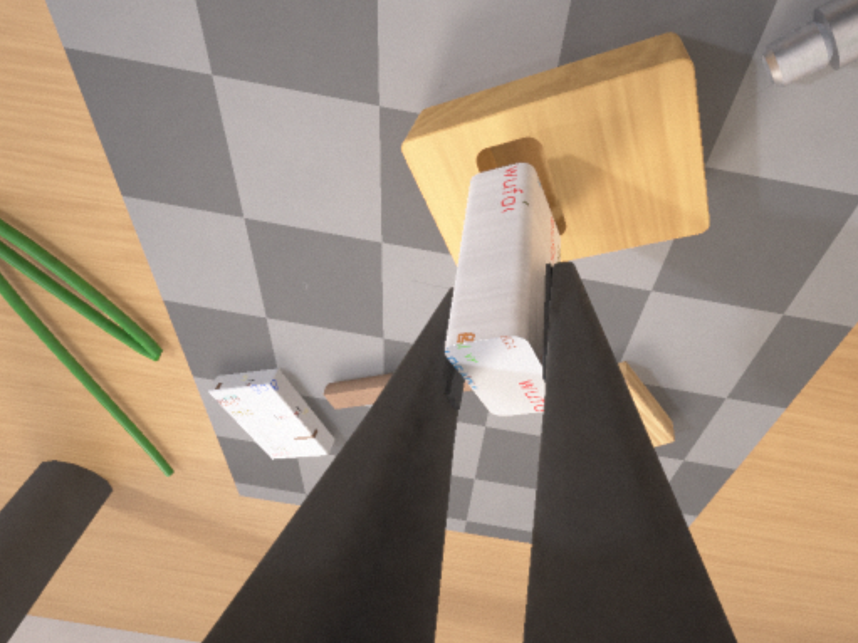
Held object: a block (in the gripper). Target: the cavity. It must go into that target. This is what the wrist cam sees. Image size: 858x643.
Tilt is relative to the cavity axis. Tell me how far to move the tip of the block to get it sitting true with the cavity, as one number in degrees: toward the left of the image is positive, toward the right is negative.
-4°
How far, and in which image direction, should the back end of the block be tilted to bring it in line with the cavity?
4° to the left
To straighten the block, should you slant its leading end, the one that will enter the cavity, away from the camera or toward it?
away
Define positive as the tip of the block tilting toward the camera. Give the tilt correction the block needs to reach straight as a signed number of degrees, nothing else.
-10
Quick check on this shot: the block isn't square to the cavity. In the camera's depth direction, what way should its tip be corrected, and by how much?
Away from the camera, 10°
